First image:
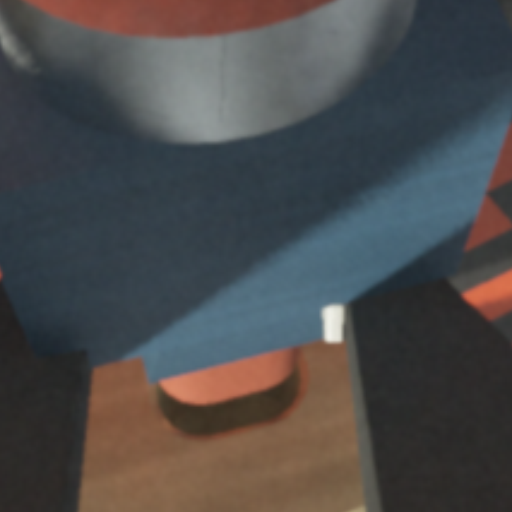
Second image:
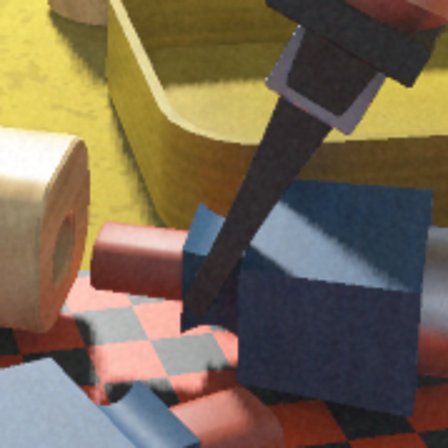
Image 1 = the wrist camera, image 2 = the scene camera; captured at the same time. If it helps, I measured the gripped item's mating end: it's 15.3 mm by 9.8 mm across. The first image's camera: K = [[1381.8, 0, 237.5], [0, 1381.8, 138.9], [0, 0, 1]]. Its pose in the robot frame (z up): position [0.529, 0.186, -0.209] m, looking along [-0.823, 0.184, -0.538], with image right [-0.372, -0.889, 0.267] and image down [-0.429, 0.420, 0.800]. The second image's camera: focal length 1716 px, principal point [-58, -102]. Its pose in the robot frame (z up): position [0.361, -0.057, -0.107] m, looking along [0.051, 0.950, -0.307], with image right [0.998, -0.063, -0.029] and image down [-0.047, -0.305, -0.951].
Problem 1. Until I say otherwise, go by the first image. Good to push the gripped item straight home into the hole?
Yes. It's lined up and straight, so push it straight in.

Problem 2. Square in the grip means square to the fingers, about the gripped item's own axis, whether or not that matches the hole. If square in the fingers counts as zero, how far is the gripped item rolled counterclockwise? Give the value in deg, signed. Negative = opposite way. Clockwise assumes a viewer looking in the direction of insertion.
15
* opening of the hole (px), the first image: [228, 381]
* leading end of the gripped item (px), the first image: [227, 354]
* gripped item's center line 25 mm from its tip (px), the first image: [221, 233]
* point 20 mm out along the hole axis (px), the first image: [225, 295]
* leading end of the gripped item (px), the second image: [98, 254]
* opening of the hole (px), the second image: [64, 249]
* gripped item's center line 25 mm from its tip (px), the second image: [234, 273]
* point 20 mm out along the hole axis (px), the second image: [170, 264]
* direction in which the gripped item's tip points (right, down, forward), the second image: [-0.95, -0.07, 0.31]
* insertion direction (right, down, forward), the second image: [-0.95, -0.07, 0.31]
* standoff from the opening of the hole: 7 mm
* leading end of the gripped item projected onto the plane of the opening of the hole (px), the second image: [64, 249]
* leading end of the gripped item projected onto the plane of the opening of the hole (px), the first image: [228, 381]

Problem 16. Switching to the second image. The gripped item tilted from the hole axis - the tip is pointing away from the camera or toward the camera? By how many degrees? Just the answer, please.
0°
